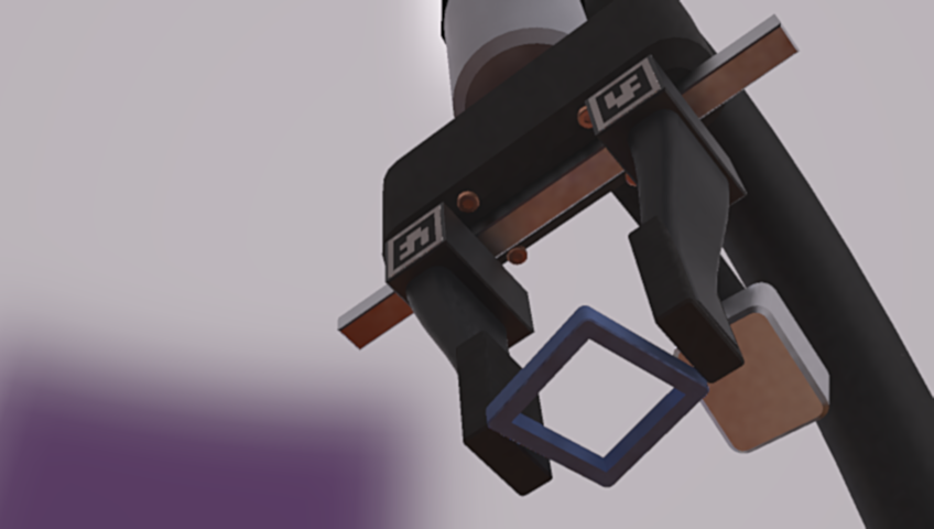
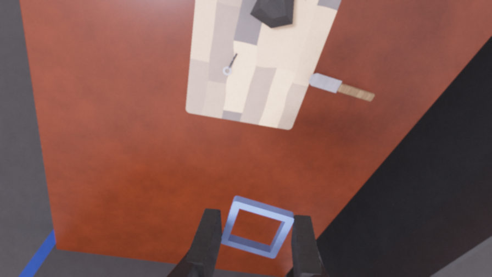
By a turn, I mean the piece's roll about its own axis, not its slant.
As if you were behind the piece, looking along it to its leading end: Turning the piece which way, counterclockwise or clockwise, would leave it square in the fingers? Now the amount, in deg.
16 degrees counterclockwise

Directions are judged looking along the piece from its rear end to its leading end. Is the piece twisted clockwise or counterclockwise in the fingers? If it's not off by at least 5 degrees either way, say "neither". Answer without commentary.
Clockwise

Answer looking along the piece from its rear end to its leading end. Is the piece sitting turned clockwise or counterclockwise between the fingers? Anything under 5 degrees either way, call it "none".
Clockwise
